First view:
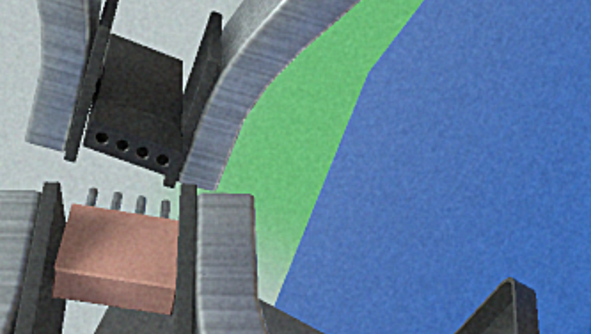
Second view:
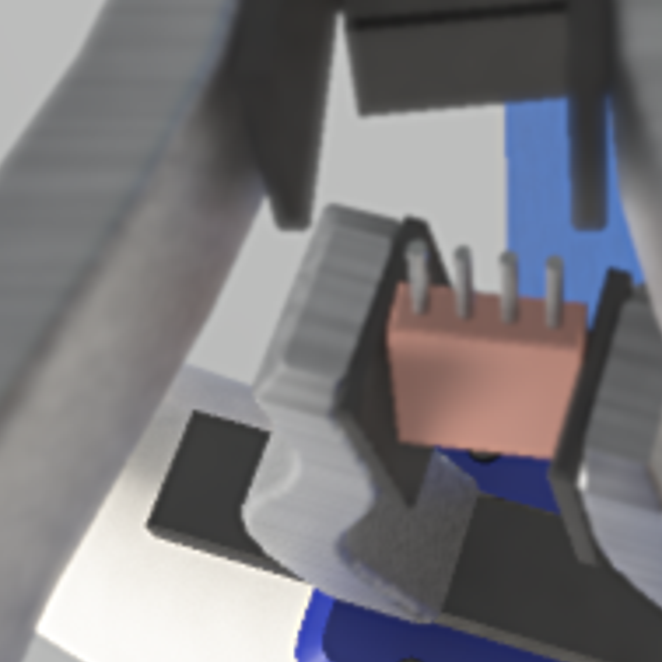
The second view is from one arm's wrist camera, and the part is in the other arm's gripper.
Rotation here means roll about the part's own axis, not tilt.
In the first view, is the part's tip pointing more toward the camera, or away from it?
away
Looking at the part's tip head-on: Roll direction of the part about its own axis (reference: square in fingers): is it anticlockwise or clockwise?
anticlockwise
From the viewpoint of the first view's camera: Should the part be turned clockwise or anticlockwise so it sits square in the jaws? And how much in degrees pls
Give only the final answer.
anticlockwise, 10°
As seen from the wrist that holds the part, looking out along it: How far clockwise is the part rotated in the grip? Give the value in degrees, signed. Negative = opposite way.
10
